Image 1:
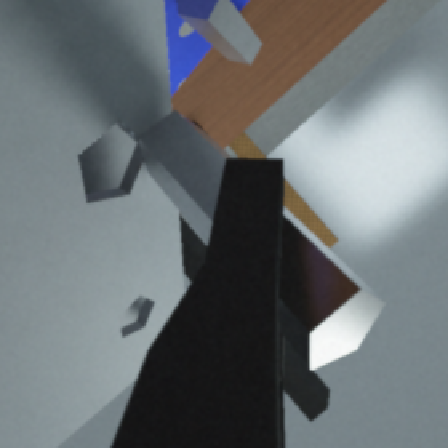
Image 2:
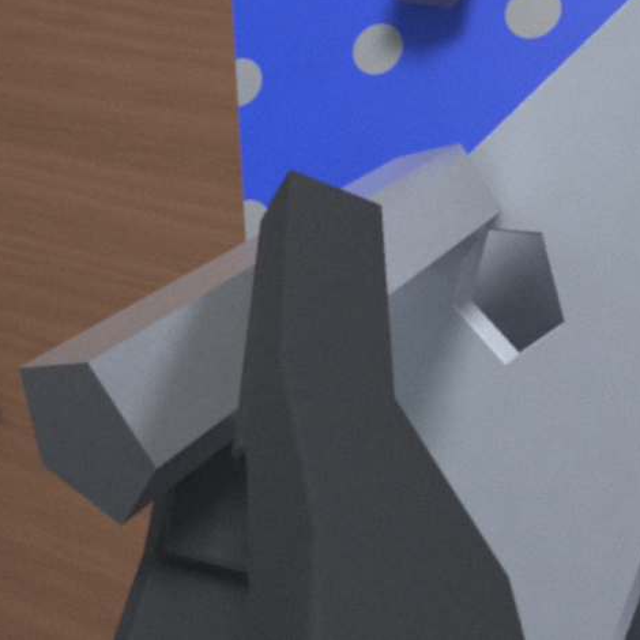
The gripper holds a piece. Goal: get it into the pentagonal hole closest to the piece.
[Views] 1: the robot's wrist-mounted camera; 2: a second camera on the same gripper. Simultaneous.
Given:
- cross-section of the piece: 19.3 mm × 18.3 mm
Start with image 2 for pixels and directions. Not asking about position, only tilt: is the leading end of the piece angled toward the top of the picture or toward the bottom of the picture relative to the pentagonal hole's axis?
up
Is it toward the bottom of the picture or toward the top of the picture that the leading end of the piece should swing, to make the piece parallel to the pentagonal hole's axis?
down
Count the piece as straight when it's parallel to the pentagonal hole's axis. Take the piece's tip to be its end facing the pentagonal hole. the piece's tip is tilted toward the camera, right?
no
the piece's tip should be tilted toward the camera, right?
yes
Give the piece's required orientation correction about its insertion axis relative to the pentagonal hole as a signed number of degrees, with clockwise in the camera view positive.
9°
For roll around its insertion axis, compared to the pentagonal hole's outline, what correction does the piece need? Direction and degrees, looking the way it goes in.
Clockwise 9°
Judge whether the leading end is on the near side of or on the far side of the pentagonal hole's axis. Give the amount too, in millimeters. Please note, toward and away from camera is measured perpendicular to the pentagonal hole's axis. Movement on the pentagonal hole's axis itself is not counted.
far side, 7.1 mm
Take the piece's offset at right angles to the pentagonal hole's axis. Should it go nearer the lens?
Yes
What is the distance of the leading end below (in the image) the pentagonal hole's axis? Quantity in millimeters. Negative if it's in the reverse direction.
-15.4
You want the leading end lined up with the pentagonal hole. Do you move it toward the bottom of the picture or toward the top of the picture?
down
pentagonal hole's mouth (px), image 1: [113, 164]
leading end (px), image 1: [171, 144]
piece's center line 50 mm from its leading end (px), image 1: [274, 253]
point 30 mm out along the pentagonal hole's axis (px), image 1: [202, 211]
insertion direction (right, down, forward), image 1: [-0.82, -0.39, 0.42]
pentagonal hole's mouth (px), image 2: [505, 290]
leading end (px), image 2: [443, 200]
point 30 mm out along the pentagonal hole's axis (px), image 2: [359, 321]
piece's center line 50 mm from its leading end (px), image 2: [238, 336]
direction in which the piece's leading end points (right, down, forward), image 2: [0.56, -0.38, 0.73]
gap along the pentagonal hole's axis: 2.9 mm
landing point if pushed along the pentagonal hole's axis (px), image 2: [456, 198]
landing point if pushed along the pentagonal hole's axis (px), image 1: [163, 140]
